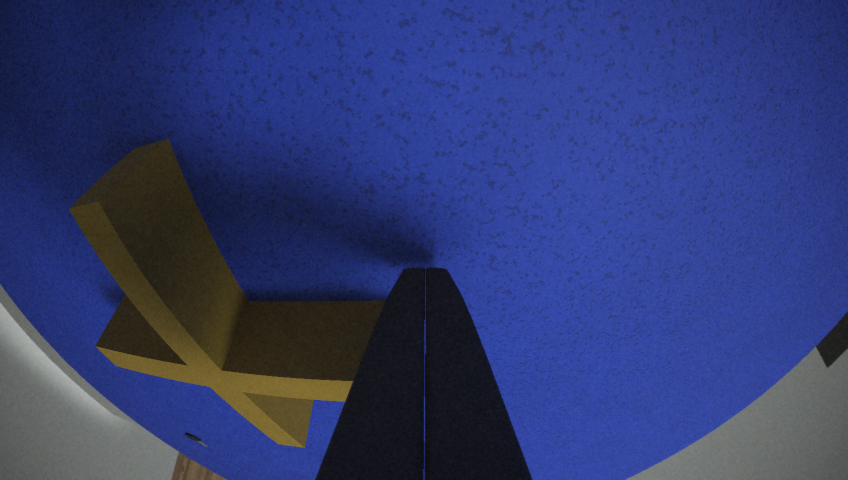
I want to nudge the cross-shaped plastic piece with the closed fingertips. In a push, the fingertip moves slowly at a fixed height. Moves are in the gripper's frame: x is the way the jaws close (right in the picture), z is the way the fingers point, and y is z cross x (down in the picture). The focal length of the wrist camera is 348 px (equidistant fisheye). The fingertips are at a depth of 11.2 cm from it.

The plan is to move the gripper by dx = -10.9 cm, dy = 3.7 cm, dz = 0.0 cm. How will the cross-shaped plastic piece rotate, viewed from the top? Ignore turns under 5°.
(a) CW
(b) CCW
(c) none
b

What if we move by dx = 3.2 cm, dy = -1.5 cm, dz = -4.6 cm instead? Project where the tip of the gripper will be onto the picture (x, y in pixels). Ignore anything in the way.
[571, 378]

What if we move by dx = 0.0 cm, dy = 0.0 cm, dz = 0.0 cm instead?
[425, 274]
